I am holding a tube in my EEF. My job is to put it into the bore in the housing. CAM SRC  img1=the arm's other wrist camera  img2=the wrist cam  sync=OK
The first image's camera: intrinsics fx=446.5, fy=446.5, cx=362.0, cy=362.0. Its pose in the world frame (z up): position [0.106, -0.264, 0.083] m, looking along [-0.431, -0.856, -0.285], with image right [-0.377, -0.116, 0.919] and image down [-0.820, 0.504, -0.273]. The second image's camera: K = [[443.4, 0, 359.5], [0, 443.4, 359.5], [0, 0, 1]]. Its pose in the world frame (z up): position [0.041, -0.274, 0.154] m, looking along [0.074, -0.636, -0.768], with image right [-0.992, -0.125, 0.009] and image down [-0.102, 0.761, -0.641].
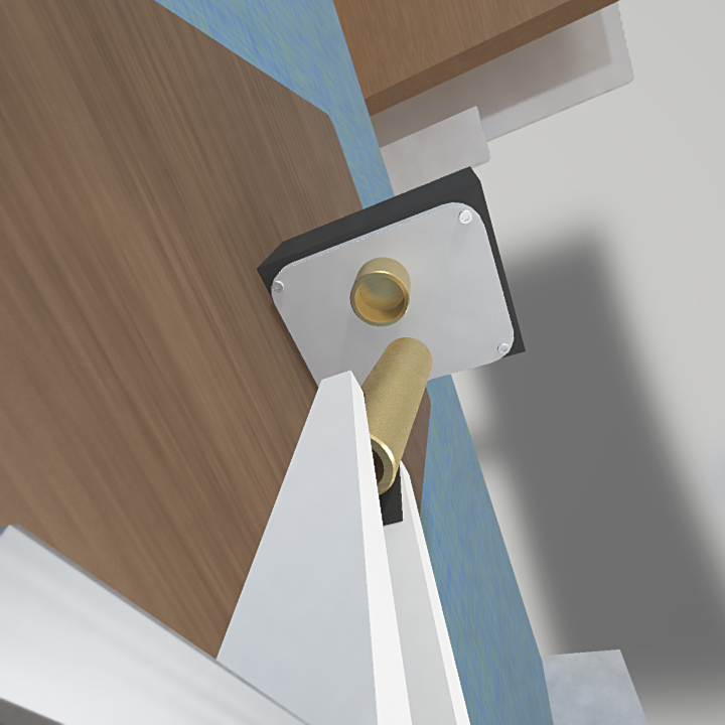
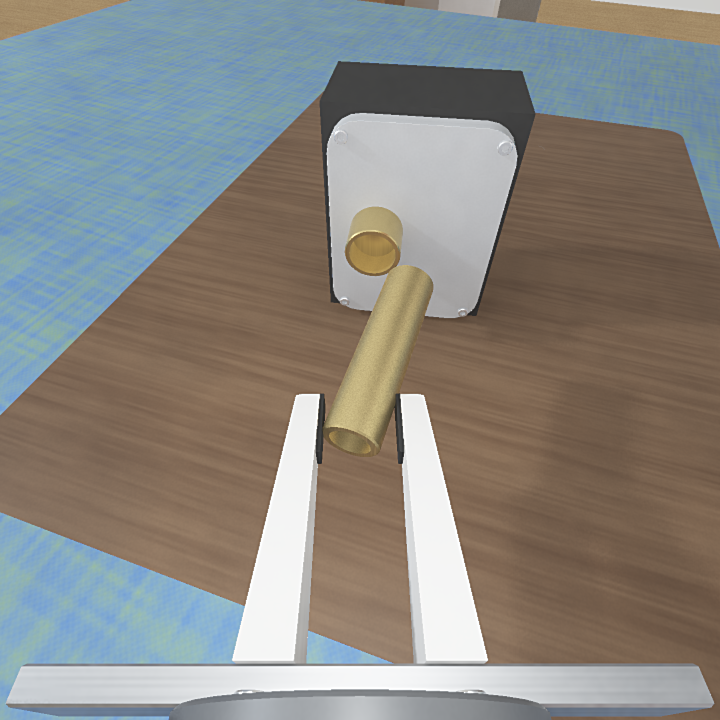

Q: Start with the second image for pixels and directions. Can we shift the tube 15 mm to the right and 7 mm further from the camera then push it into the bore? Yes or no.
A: No. That move goes the wrong way. Tilt the tube's rear end 11° to the right and 5° nearer to the camera, pivoting on its tip. Shift the tube 15 mm to the left and 7 mm further from the camera. Then slide it straight in.
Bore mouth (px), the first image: [379, 300]
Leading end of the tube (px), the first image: [407, 361]
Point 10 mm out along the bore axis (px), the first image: [377, 311]
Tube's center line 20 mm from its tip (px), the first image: [395, 385]
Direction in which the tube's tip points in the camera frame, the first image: [0.26, -0.35, 0.90]
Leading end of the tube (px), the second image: [409, 283]
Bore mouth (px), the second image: [372, 254]
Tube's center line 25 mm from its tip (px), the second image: [389, 338]
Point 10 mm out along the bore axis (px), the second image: [369, 271]
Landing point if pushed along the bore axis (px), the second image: [413, 244]
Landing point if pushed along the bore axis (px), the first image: [409, 330]
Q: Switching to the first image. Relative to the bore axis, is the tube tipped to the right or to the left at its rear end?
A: Left
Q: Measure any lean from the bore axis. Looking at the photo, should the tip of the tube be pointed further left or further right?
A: It should be pointed further left.
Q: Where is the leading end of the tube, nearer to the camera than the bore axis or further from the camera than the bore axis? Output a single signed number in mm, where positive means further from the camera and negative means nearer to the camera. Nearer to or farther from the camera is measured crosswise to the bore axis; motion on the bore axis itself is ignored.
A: 11
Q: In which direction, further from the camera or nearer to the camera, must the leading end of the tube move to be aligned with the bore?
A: Nearer
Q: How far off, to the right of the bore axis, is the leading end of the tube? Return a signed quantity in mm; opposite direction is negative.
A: 12
